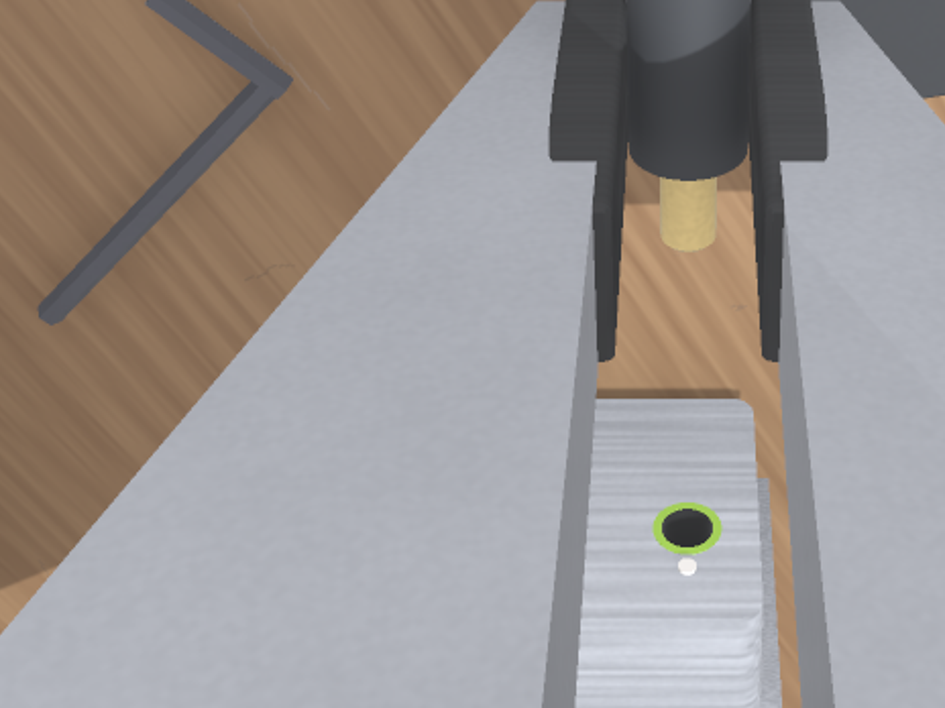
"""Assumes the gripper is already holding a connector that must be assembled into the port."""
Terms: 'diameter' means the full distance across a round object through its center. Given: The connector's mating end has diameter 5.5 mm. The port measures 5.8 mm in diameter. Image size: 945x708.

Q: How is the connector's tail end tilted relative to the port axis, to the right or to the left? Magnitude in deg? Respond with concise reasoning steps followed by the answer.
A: Tip at (688, 240)
20 mm back along its center line: (688, 65)
If it were straight, that would be at (688, 65)
The difference has a component of 0.0 px to the right
At about 10.78 px/mm, that's 0.0 / 10.78 = 0.0 mm
Its tail end leans asin(0.0 / 20) = 0° that way
=> 0°
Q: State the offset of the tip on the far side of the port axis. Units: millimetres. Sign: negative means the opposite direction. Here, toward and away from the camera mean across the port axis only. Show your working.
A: Tip at (688, 240), port at (687, 528)
Gap along the axis ≈ 41.4 mm
Pushed straight in, it lands at (688, 545)
Its miss has a component of 17.0 px nearer to the camera
Scale that way ≈ 6.84 px/mm
Offset = 17.0 / 6.84 = 2.5 mm
=> -2.5
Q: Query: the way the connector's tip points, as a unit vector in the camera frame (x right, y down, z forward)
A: [0.00, 0.88, 0.47]
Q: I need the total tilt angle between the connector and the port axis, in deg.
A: 0°
